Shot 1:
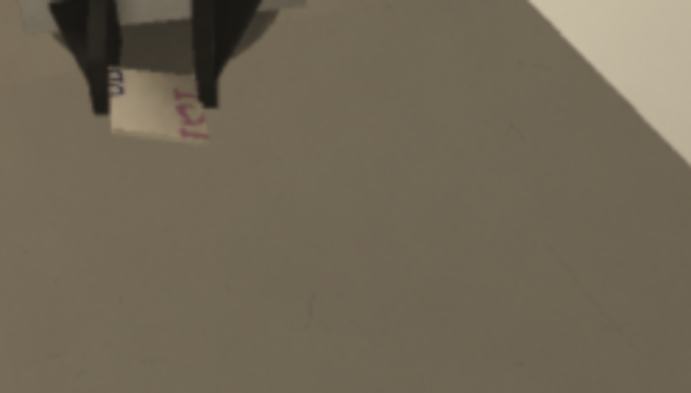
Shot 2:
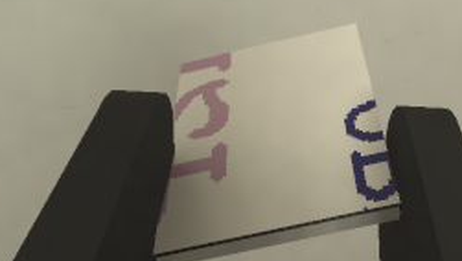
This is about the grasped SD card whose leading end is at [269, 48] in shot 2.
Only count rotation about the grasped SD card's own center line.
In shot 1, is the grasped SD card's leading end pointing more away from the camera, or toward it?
toward
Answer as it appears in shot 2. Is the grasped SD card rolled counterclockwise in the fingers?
yes
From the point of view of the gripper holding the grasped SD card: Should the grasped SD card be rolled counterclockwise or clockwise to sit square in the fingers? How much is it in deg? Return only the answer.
17° clockwise
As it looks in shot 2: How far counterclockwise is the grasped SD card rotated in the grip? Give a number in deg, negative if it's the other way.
17
